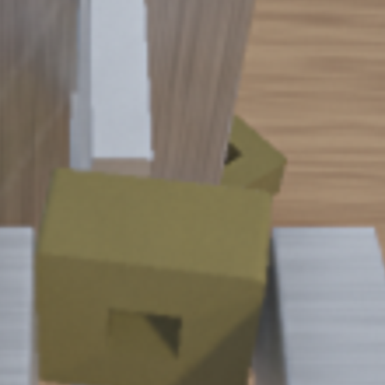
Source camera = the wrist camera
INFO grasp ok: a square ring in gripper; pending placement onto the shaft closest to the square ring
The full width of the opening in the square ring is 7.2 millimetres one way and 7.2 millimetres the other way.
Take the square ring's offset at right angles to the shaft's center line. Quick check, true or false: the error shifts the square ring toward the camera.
True
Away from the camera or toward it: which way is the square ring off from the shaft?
toward
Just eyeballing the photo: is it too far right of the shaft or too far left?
It's too far right.
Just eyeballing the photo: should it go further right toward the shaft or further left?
It should go further left.
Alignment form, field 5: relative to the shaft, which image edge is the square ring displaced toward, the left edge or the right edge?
Right edge
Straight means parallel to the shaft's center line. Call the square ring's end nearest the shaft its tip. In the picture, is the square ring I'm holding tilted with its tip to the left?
No
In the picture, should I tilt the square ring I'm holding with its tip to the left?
Yes
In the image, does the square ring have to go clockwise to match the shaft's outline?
Yes.
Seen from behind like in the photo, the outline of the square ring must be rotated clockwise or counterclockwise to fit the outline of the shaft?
clockwise
